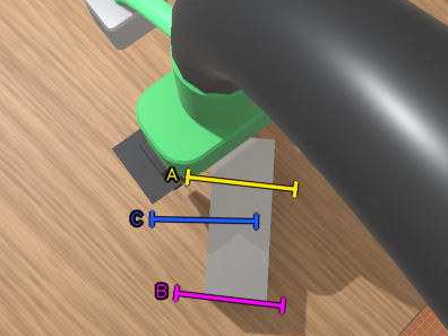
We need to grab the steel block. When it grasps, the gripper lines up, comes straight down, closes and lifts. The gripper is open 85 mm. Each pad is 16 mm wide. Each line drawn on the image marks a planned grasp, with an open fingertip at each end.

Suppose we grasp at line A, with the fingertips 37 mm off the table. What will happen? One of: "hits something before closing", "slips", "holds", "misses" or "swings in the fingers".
swings in the fingers
